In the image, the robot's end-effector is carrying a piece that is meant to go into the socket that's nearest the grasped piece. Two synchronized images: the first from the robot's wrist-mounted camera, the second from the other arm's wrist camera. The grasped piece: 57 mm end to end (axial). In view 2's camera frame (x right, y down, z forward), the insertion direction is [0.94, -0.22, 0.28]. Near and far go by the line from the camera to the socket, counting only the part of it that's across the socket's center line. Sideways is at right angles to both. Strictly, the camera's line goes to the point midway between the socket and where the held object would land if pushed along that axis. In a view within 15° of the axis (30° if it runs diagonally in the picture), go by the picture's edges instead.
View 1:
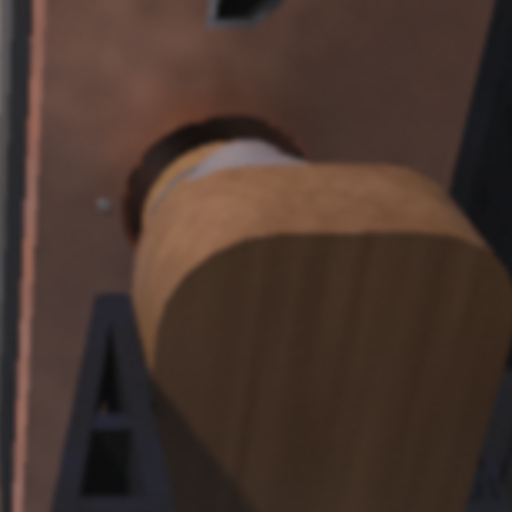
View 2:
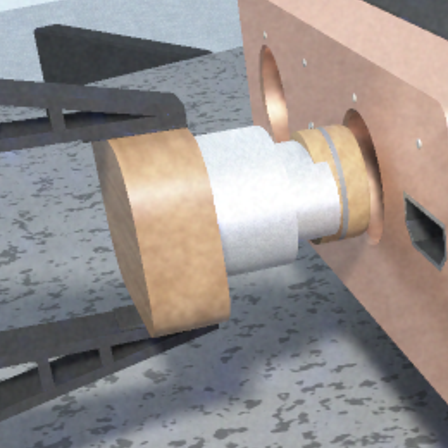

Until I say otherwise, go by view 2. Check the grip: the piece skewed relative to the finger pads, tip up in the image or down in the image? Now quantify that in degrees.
Up, 1°
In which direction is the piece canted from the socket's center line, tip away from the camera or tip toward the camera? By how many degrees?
Away, 1°
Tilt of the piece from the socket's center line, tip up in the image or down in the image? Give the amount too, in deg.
Up, 1°
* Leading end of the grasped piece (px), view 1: x=224, y=212
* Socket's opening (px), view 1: x=220, y=203
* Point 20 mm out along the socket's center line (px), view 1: x=245, y=269
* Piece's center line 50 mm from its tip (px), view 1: x=302, y=398
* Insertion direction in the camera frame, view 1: [0.00, -0.52, 0.85]
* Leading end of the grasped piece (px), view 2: x=352, y=179
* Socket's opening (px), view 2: x=361, y=177
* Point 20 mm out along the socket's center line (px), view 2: x=282, y=191
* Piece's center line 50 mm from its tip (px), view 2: x=148, y=218
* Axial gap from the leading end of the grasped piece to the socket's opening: 2 mm
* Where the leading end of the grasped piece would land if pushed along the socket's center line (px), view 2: x=361, y=178
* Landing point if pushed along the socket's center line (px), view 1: x=221, y=205
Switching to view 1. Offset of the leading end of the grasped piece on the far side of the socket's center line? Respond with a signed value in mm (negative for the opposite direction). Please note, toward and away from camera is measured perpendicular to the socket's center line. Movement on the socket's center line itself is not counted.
0
